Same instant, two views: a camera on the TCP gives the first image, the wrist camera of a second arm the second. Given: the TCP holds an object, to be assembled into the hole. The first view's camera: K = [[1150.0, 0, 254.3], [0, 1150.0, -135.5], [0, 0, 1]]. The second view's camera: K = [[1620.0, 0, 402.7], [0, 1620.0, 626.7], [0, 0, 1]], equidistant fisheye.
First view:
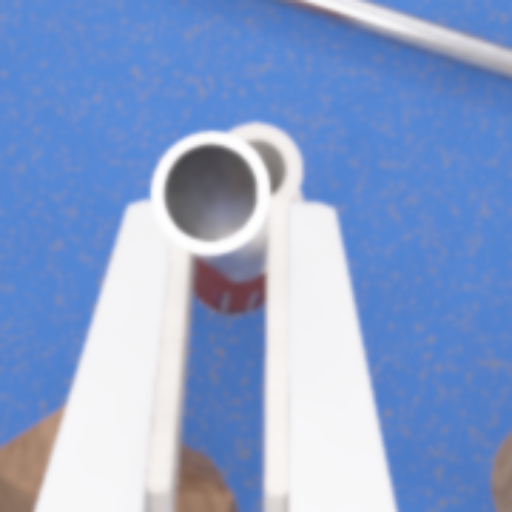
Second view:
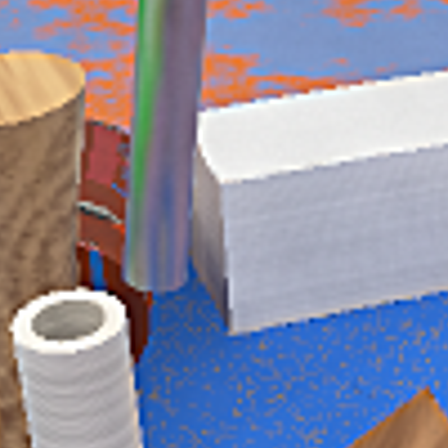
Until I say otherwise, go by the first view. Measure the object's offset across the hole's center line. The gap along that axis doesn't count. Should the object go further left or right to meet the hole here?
right
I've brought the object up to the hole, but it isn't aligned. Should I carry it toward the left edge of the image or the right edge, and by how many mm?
The right edge, 2.5 mm
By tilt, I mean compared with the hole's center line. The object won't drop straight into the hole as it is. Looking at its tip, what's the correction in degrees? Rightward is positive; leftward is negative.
-3.9°
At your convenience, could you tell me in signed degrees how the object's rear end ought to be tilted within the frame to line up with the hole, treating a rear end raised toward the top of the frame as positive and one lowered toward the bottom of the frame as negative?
+7.3°
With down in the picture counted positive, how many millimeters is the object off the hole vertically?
13.9 mm
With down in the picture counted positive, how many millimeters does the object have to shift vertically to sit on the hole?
-13.9 mm
